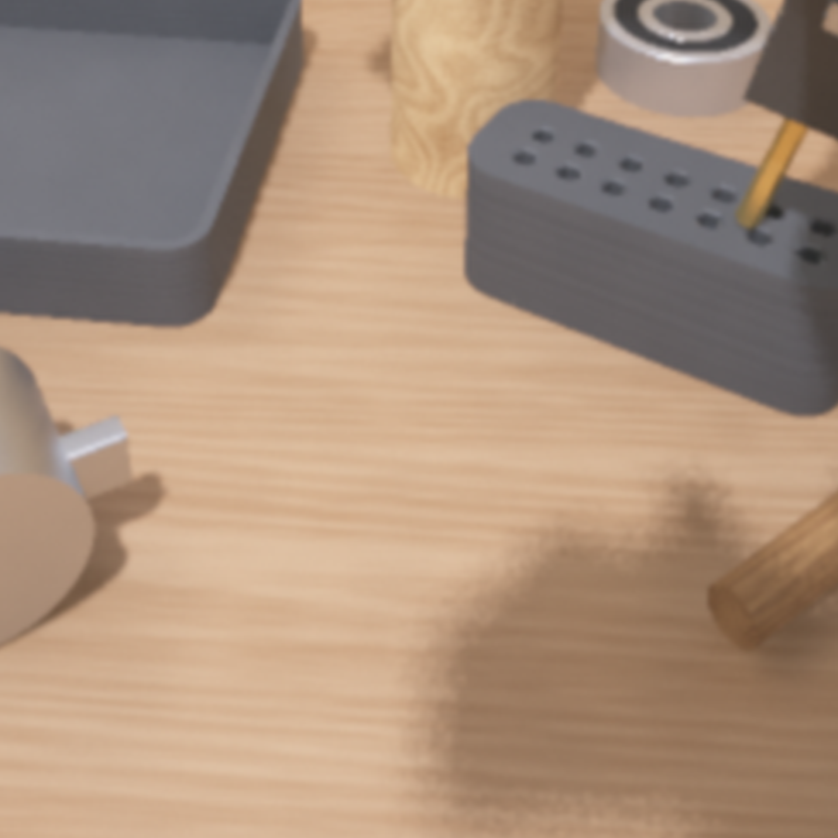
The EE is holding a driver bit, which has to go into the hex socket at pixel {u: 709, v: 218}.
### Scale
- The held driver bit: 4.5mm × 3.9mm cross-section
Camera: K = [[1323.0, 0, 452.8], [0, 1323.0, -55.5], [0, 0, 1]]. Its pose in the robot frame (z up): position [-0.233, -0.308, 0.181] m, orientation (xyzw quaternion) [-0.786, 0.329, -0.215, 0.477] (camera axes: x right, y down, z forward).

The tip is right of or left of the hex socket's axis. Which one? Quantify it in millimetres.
right, 6.4 mm
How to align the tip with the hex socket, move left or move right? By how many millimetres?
left, 6.4 mm
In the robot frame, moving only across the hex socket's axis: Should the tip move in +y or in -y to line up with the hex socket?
+y
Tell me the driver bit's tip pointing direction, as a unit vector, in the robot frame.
[-0.14, 0.22, -0.97]
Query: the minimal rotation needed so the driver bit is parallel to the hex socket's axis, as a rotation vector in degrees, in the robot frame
[-13, -8, 0]
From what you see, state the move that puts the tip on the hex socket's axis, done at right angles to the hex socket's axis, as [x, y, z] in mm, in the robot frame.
[-3.4, 5.4, 0.0]
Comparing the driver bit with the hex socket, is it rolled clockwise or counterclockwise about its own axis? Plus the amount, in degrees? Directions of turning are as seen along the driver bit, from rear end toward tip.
Can't tell exactly from this view: probably between 28° clockwise and 23° counterclockwise. A closer look or another angle would help.
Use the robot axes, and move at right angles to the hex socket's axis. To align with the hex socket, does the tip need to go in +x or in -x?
-x
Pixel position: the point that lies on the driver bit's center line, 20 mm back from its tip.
[790, 135]
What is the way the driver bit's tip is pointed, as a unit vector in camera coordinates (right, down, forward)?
[-0.28, 0.83, 0.48]
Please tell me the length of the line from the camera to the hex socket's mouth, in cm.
24.8 cm
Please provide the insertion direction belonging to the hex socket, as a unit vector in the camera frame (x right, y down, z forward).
[-0.02, 0.89, 0.45]
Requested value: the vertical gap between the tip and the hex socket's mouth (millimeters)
0.6 mm
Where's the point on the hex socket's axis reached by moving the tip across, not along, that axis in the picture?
[709, 215]
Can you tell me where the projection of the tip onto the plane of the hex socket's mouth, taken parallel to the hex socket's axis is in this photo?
[745, 224]
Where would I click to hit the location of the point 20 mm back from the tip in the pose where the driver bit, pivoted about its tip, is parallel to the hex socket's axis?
[760, 129]
